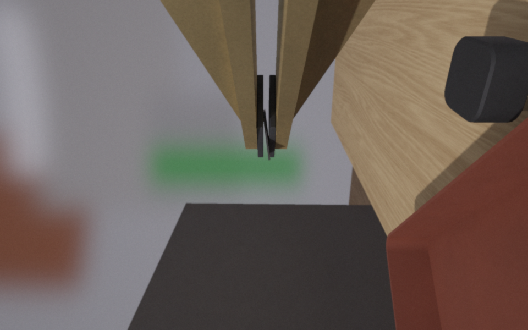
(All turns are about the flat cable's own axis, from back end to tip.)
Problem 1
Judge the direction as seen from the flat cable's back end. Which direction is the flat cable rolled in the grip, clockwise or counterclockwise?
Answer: Counterclockwise

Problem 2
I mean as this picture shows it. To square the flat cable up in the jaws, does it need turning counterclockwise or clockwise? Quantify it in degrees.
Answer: Clockwise, 7°

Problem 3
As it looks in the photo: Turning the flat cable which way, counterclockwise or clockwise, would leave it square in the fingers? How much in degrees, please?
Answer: Clockwise, 7°
